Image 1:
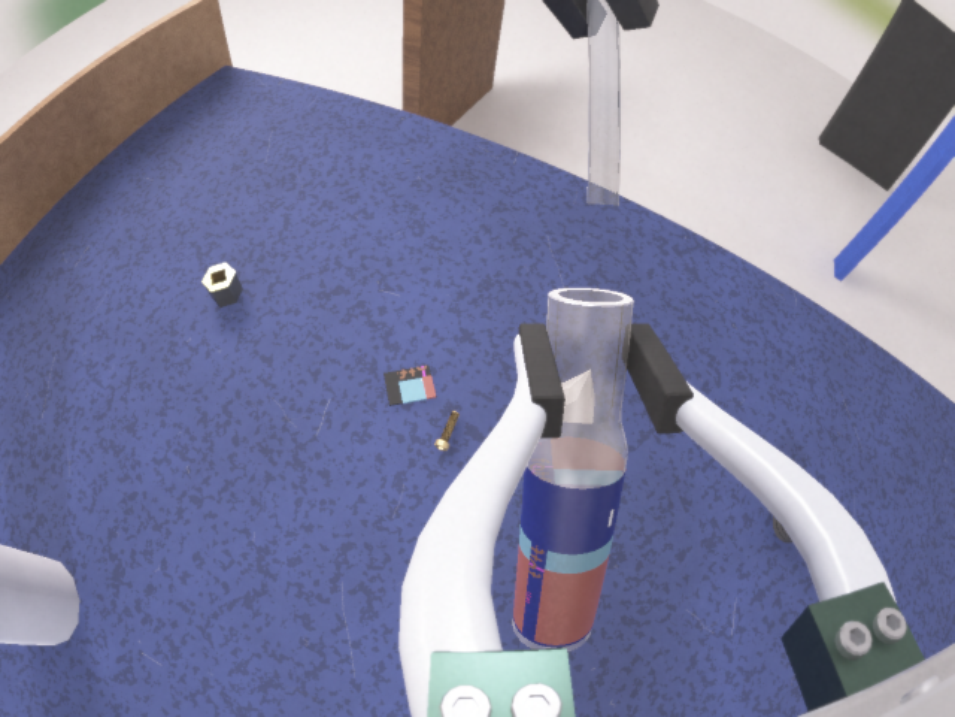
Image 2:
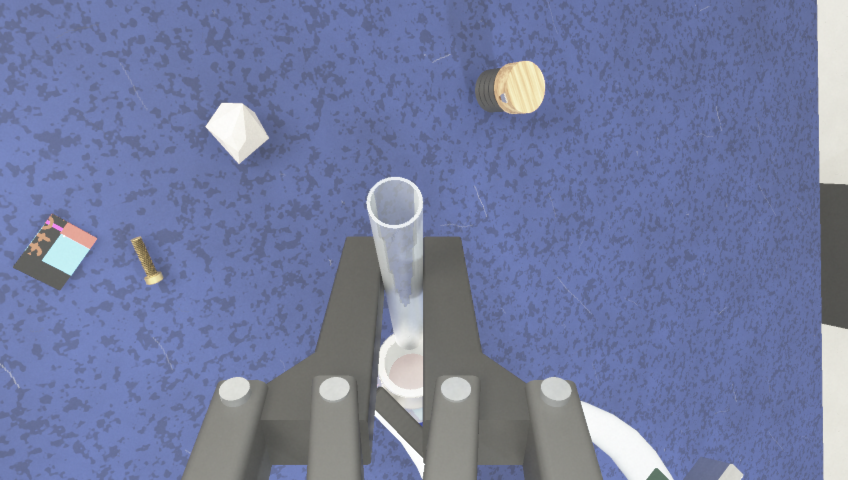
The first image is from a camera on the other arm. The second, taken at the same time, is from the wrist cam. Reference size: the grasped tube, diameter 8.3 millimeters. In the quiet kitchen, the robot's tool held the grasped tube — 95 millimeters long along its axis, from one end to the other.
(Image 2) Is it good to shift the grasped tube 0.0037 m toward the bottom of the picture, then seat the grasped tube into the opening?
Yes. It's already straight, so go ahead.
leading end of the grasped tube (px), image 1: [603, 204]
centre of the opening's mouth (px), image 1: [591, 295]
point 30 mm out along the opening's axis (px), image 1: [596, 178]
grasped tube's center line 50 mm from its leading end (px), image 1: [603, 20]
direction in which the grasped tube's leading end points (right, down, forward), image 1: [0.00, 0.95, 0.32]
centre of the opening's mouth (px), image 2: [410, 362]
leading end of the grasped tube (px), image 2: [409, 335]
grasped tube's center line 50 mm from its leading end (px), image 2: [403, 287]
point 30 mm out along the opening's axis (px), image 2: [409, 343]
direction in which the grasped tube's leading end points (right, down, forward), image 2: [0.00, 0.35, 0.94]
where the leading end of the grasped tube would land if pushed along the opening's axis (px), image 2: [410, 351]
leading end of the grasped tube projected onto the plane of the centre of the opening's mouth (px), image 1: [598, 294]
